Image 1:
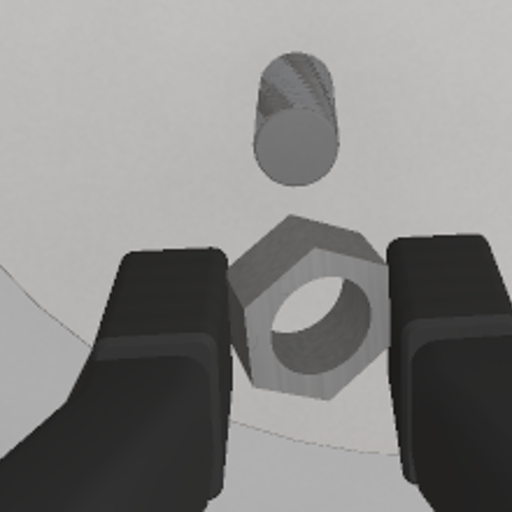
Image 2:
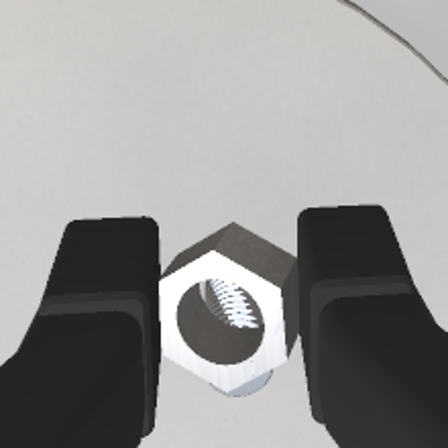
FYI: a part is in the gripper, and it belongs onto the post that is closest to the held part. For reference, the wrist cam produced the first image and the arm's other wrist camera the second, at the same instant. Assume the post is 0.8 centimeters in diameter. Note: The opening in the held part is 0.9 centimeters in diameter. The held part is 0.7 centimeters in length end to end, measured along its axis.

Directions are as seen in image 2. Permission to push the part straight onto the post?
Not yet. Tilt the part's back end 18 degrees right and 3 degrees away from the camera, pivoting on its leading end. Move the part 1 mm left and 12 mm away from the camera. Then guide it straight on.
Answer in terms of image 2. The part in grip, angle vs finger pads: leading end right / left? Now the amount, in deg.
Right, 18 degrees
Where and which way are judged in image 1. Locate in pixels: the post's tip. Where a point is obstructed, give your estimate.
(296, 148)
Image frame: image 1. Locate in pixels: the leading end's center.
(296, 286)
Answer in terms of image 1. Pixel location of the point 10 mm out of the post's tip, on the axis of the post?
(296, 193)
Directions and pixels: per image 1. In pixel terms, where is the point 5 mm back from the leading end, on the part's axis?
(315, 315)
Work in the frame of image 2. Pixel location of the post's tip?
(239, 366)
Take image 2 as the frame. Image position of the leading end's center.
(240, 288)
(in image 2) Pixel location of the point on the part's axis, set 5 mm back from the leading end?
(225, 312)
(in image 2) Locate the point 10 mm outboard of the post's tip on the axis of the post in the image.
(241, 428)
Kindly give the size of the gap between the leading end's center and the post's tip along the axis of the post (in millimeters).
4 mm
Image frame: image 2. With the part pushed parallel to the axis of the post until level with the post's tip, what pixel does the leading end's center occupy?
(239, 269)
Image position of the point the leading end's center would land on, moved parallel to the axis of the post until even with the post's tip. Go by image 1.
(296, 266)
